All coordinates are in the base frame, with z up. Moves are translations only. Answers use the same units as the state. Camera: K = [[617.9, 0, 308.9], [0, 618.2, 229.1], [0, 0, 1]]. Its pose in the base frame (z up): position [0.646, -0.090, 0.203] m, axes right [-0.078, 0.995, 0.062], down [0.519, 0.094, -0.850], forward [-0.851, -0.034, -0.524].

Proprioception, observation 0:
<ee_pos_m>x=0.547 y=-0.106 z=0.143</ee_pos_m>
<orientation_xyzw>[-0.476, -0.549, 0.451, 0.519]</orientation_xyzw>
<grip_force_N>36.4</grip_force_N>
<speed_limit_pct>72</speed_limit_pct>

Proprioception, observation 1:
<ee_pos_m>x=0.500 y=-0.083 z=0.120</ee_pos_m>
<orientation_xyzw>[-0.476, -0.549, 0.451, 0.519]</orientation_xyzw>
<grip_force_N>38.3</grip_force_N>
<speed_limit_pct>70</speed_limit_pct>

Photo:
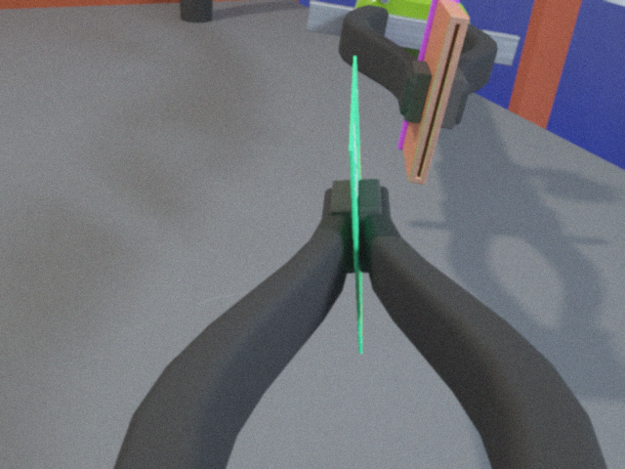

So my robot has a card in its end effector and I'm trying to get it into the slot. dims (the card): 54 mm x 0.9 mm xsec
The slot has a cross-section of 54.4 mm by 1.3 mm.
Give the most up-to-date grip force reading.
38.3 N
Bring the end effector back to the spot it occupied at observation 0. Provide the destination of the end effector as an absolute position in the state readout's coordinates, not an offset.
x=0.547 y=-0.106 z=0.143
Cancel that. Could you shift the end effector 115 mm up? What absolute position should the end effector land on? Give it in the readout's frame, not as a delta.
x=0.500 y=-0.083 z=0.235
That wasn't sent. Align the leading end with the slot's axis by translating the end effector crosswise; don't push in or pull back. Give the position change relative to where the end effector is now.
x=-0.001 y=0.026 z=0.012
